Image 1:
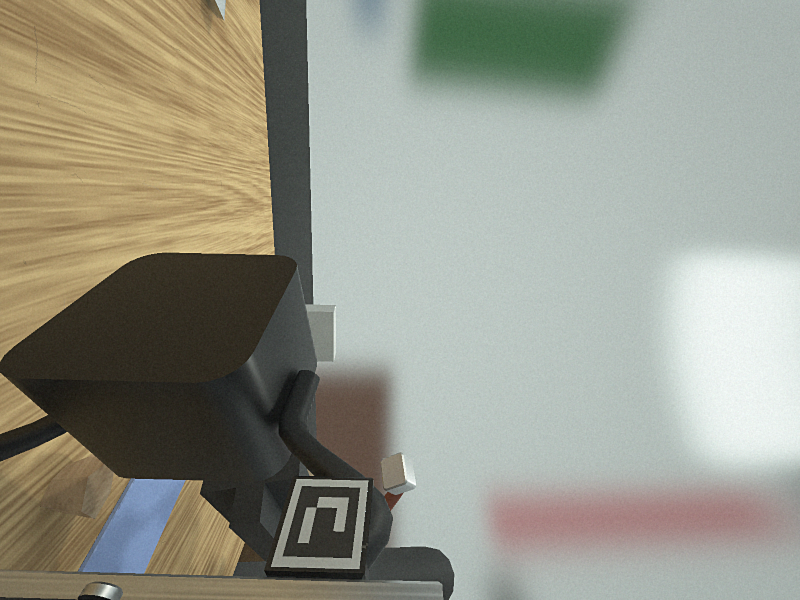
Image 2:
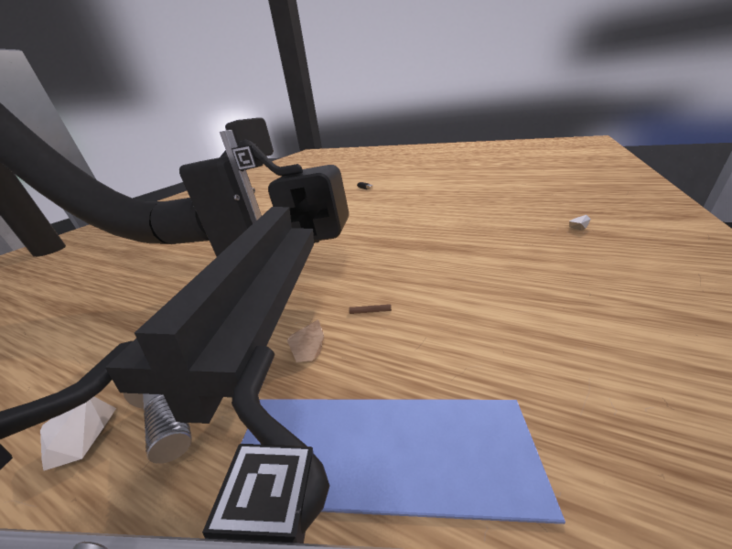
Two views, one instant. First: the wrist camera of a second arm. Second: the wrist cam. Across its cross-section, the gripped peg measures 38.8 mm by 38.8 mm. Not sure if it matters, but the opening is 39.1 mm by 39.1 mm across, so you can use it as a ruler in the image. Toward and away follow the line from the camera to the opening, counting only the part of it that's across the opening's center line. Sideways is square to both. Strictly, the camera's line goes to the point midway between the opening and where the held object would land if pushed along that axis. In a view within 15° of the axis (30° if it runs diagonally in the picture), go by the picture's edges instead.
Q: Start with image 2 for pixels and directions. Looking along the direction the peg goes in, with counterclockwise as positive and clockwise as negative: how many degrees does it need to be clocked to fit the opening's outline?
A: 11.2°
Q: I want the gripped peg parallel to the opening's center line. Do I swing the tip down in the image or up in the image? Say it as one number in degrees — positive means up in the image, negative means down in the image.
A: -0.9
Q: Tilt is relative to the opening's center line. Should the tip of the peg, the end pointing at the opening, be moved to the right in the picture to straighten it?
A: Yes
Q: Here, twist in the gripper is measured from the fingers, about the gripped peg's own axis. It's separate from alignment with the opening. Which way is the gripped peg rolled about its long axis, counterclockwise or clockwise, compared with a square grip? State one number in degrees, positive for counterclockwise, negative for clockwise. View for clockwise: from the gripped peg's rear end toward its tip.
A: 0.0
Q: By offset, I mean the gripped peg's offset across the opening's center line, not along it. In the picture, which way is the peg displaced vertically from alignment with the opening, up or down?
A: Down
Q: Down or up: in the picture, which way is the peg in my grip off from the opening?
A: down
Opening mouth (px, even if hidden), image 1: (225, 407)
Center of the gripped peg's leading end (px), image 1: (252, 471)
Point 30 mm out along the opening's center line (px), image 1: (249, 451)
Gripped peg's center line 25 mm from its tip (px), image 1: (266, 492)
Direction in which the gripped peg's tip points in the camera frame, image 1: [0.04, -0.75, -0.66]
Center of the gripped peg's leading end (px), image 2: (284, 235)
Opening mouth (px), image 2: (303, 213)
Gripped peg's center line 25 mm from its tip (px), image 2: (272, 251)
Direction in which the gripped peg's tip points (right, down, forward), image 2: [0.03, -0.49, 0.87]
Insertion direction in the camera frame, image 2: [0.10, -0.47, 0.88]
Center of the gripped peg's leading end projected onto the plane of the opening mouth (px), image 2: (303, 215)
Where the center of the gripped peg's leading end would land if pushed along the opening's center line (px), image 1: (218, 410)
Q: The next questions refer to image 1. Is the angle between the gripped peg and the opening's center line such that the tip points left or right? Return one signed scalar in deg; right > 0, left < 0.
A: -1.3
